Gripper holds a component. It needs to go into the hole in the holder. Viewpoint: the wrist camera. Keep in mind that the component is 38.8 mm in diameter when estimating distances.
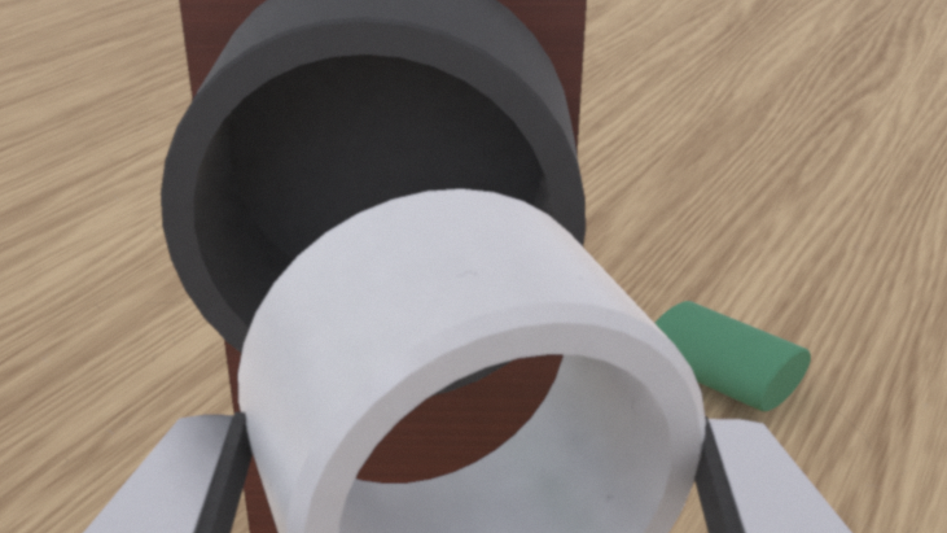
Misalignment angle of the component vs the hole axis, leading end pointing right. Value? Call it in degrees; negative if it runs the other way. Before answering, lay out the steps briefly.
Leading end at (429, 364)
20 mm back along its center line: (501, 487)
If it were straight, that would be at (420, 493)
The difference has a component of 80.5 px right
At about 11.44 px/mm, that's 80.5 / 11.44 = 7.0 mm
Its tail end leans asin(7.0 / 20) = 20° that way, so its leading end points left
Answer: -20
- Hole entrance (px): (373, 230)
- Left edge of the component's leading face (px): (238, 379)
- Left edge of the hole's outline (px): (193, 207)
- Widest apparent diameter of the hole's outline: 360 px
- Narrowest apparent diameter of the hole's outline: 319 px
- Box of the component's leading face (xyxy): [238, 189, 600, 512]
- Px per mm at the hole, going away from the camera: 7.2
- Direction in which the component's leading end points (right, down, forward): [-0.34, -0.51, 0.79]
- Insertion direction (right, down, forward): [0.01, -0.53, 0.85]
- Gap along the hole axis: 28.3 mm
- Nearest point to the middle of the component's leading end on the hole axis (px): (351, 356)
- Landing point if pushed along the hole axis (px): (437, 236)
